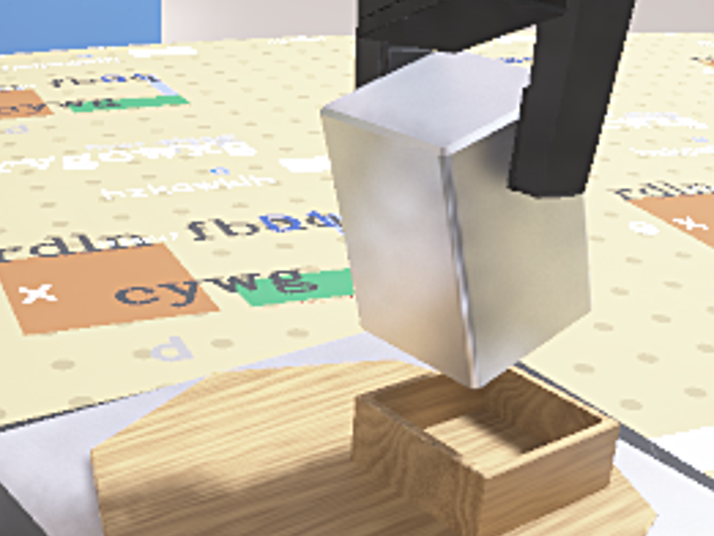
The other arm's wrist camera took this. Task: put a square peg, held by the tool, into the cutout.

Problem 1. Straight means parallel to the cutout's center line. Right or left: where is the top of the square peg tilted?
left

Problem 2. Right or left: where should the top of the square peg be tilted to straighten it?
right

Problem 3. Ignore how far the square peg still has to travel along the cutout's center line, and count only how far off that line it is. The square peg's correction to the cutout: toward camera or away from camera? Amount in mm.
Toward camera, 5.1 mm.

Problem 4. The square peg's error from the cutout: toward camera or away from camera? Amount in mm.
Away from camera, 5.1 mm.

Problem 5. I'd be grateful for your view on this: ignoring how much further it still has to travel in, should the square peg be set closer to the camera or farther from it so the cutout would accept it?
closer

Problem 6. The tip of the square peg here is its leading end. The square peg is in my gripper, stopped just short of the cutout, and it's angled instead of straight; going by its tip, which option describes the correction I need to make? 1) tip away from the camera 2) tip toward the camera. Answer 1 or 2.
2

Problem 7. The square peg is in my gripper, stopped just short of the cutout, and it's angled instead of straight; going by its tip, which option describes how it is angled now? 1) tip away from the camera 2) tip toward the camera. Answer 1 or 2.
1

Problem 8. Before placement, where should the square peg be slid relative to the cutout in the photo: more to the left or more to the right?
It should be slid more to the right.

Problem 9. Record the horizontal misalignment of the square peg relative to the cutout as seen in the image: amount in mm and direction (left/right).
4.9 mm left
